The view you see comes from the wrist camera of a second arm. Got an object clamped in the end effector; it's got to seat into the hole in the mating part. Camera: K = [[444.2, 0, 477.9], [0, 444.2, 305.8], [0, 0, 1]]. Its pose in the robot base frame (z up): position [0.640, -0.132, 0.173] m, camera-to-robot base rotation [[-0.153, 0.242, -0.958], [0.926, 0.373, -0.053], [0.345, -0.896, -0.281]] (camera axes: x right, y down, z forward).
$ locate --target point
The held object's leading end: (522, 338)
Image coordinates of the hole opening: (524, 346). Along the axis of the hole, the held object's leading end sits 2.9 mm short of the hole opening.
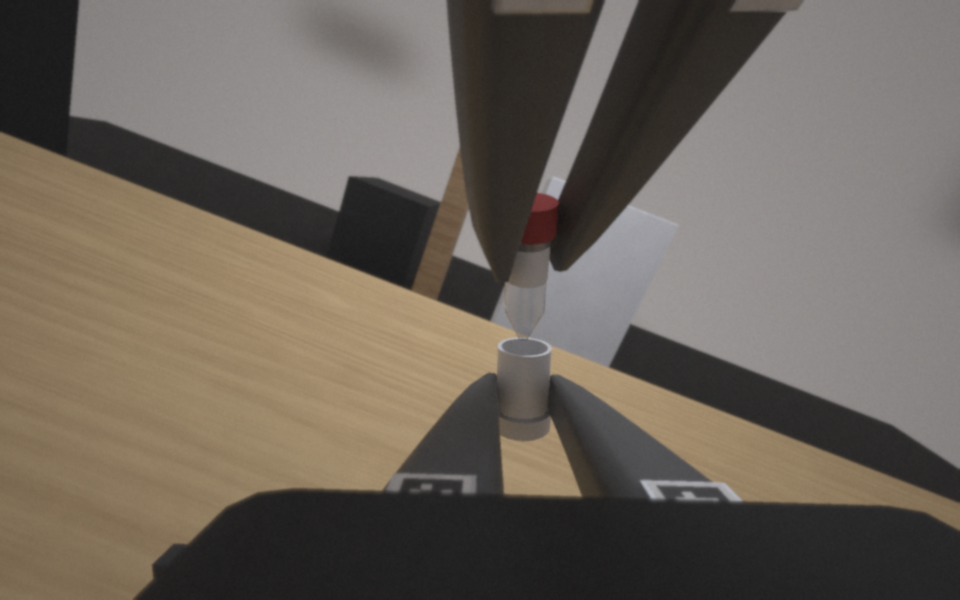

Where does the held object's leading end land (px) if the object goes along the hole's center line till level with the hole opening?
(522, 345)
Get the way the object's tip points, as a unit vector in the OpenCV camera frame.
[0.01, 0.84, 0.54]
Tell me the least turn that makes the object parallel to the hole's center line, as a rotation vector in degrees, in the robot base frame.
[1, -16, -6]
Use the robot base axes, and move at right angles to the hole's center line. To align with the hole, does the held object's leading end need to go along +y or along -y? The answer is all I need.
+y
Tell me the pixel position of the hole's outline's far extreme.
(524, 338)
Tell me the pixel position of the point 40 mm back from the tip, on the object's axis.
(527, 244)
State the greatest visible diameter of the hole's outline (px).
47 px
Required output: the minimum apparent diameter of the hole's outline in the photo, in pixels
17 px
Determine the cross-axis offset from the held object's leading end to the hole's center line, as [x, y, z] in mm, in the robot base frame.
[1.5, 0.8, 0.3]
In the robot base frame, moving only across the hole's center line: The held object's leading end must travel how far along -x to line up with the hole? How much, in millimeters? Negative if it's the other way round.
-2
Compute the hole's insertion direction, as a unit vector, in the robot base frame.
[-0.03, 0.33, -0.94]
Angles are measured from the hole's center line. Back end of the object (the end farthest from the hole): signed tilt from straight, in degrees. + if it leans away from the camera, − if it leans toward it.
-17.2°
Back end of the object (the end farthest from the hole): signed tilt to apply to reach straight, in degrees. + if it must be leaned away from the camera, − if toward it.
17.2°
